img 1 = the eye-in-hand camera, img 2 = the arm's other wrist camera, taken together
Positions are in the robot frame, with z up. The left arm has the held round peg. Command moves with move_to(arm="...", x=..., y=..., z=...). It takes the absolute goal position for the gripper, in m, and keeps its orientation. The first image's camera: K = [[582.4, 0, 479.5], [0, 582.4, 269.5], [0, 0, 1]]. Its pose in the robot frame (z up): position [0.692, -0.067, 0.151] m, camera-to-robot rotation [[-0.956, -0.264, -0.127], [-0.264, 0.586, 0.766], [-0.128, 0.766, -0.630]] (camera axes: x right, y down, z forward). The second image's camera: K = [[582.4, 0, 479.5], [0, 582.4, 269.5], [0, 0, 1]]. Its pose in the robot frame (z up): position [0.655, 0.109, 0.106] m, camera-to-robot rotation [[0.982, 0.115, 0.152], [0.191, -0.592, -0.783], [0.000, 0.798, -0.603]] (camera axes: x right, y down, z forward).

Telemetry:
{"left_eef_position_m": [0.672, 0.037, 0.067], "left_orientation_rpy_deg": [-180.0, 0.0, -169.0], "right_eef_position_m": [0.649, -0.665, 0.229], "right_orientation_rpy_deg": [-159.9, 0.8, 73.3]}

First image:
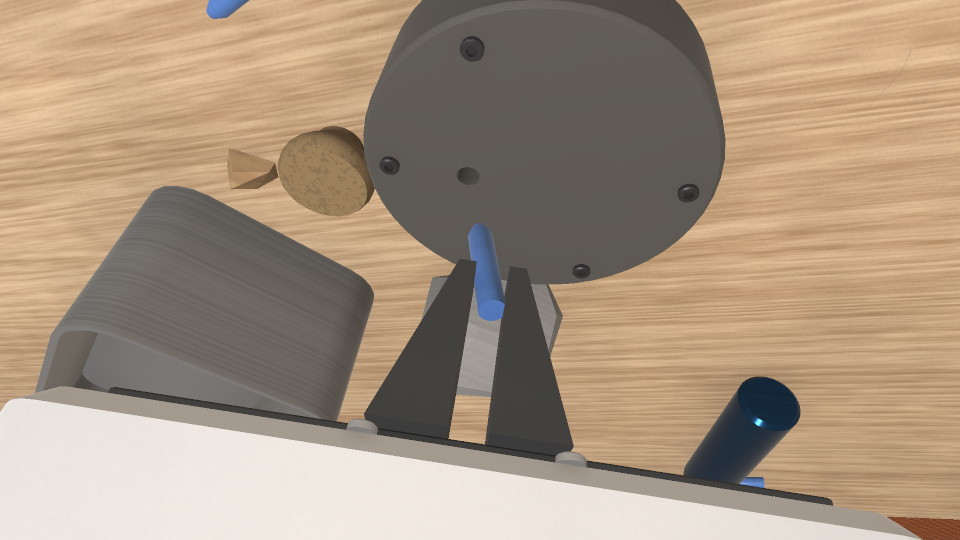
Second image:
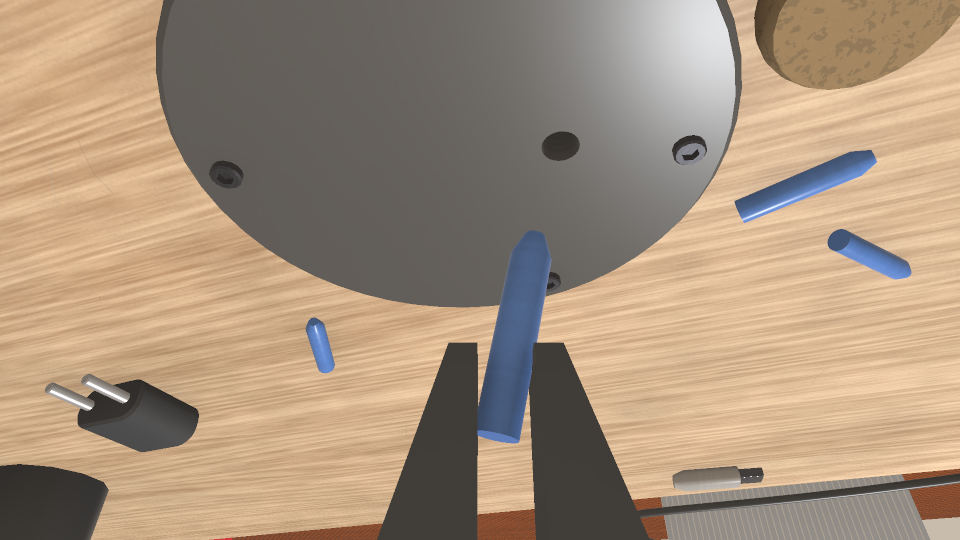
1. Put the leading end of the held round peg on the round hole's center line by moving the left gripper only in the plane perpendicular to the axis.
move_to(arm="left", x=0.677, y=0.039, z=0.067)

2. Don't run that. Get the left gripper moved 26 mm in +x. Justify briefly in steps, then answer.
Now at [0.672, 0.037, 0.067]
Move by [0.026, 0.000, 0.000]
x: 0.672 + 0.026 = 0.698
y: 0.037 + 0.000 = 0.037
z: 0.067 + 0.000 = 0.067
Answer: move_to(arm="left", x=0.698, y=0.037, z=0.067)

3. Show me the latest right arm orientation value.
[-159.9, 0.8, 73.3]
